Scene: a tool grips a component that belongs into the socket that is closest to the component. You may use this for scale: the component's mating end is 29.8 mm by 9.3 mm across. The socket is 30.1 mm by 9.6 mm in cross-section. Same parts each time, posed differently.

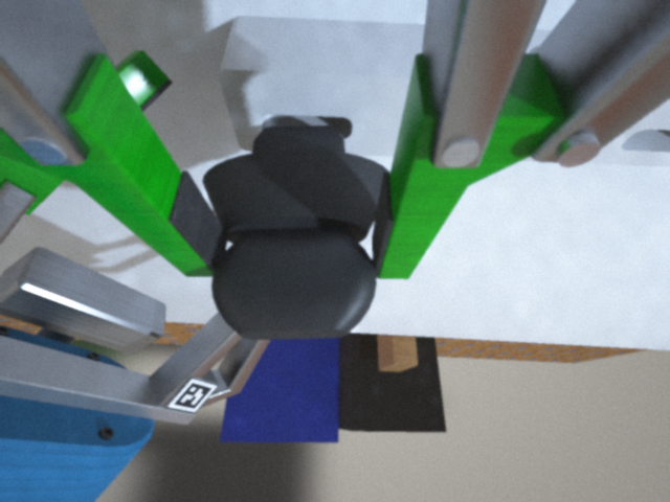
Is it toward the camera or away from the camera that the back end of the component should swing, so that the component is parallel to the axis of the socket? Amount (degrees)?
1° toward
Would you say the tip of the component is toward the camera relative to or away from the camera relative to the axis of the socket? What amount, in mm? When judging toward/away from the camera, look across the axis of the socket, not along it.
1.8 mm away
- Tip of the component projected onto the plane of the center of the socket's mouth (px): (300,130)
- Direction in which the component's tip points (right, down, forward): [-0.03, -0.90, 0.44]

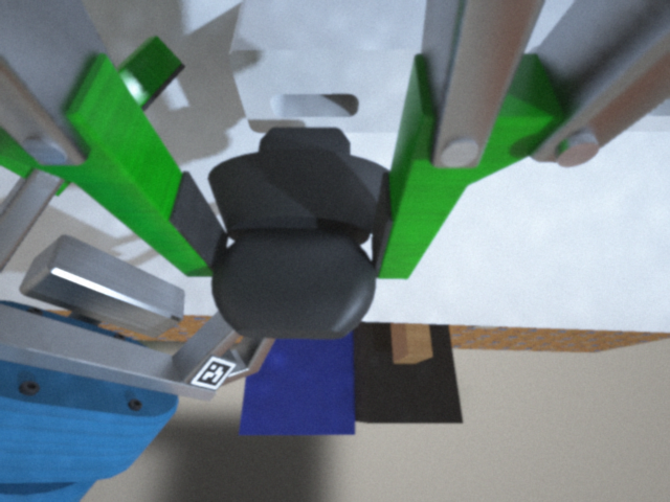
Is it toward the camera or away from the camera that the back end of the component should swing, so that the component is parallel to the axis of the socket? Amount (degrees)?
1° away
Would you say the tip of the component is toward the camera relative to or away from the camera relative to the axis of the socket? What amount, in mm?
3.0 mm away
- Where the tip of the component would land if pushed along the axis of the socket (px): (307,112)
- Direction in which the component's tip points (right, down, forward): [0.02, -0.89, 0.45]

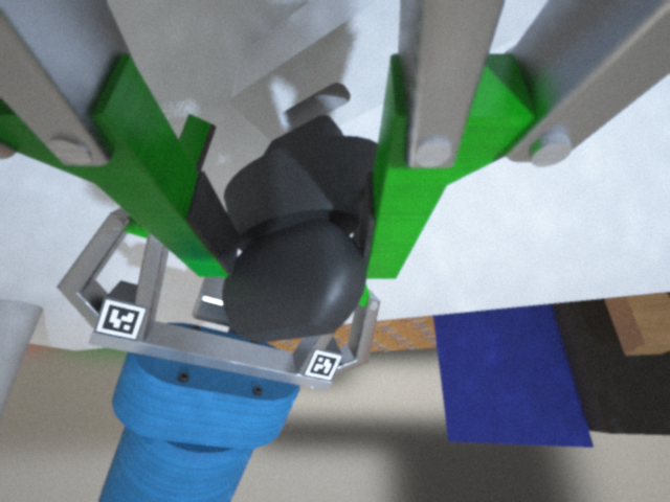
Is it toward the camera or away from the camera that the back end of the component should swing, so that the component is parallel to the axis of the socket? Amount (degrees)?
0°
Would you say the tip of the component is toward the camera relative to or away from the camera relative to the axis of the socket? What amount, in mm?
3.9 mm toward
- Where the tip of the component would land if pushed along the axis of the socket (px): (305,98)
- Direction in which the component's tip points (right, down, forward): [0.02, -0.89, 0.45]
